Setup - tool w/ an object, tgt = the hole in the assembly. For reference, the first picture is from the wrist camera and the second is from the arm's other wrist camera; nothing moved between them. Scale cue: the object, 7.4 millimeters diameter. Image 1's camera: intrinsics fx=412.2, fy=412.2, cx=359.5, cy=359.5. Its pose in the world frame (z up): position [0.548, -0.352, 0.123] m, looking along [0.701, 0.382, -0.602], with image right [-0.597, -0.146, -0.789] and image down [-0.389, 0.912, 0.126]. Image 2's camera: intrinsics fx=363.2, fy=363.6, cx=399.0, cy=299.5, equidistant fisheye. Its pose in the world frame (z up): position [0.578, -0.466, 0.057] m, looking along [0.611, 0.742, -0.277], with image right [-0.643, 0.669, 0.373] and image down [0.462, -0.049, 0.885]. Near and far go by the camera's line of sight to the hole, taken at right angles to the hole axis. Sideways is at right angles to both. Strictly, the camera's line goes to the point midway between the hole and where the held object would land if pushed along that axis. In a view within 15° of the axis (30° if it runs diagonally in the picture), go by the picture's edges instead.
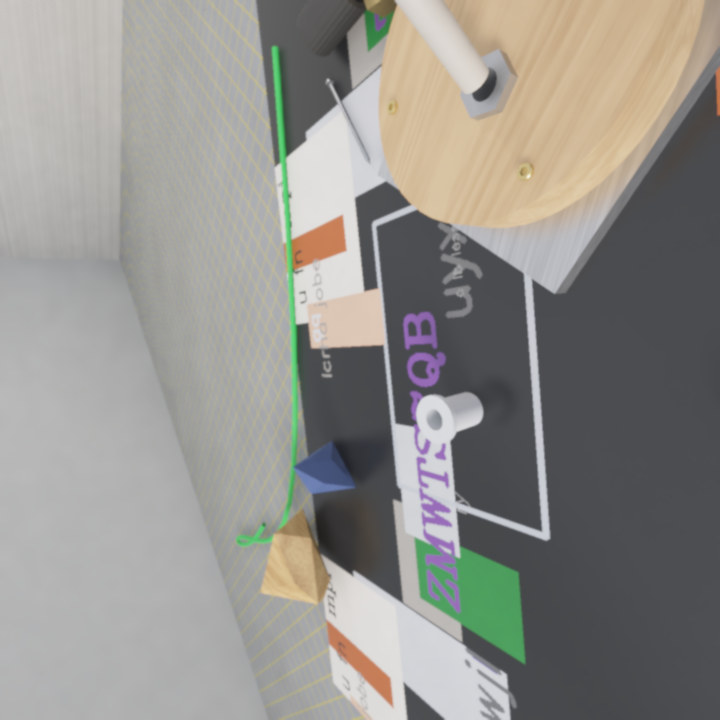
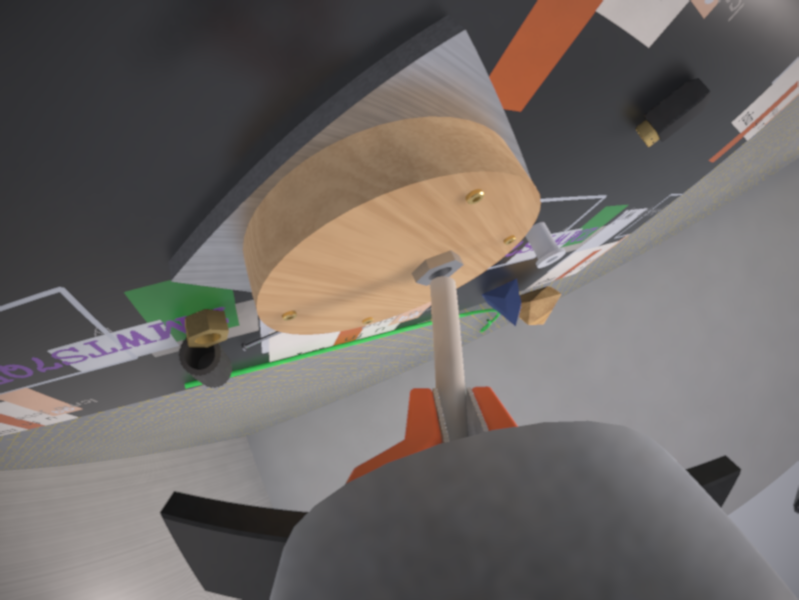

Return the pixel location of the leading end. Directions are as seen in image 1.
(475, 80)
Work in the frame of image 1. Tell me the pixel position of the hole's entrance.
(483, 84)
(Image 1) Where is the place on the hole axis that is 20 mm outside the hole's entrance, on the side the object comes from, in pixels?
(430, 60)
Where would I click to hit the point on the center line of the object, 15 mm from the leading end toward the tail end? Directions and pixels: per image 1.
(441, 31)
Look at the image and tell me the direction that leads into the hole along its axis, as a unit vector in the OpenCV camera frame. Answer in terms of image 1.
[0.79, -0.13, 0.60]
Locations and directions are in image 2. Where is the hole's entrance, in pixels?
(440, 273)
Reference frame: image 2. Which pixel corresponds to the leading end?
(442, 283)
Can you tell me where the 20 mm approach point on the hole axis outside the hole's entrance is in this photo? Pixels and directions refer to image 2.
(468, 336)
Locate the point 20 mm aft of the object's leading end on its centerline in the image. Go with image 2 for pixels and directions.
(447, 347)
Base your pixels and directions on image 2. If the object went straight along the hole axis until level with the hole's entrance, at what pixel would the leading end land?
(438, 274)
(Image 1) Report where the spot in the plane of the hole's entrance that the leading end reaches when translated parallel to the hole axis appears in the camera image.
(482, 83)
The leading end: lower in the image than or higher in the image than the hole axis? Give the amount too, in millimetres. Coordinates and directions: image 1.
0 mm
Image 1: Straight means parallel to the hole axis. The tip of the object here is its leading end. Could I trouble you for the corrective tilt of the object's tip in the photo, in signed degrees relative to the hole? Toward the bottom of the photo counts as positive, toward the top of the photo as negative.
-22°
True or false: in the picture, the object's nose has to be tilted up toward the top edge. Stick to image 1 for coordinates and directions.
True
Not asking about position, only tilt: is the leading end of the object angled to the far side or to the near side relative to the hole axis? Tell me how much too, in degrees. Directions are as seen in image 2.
19° to the far side
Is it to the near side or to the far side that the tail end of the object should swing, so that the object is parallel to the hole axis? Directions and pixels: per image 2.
Far side
